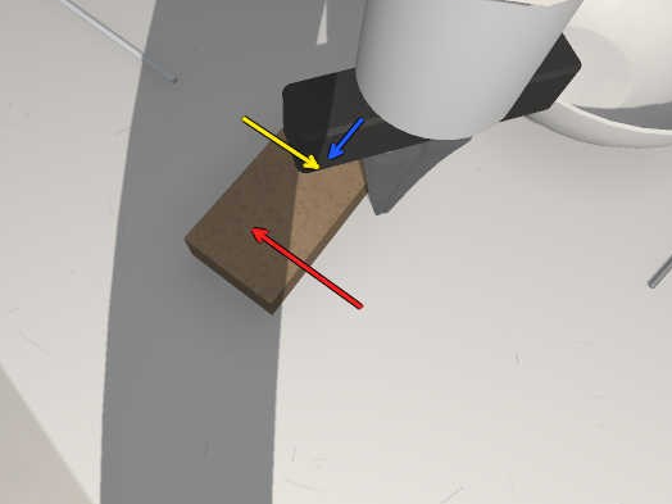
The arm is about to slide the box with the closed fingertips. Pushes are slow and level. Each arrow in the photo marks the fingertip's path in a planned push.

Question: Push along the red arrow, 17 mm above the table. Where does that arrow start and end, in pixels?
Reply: From [360, 306] to [254, 230]

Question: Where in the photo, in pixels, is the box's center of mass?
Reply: [291, 202]

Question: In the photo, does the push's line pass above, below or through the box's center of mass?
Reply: Below it

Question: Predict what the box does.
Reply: It slides, and turns clockwise by about 30° (seen from above).
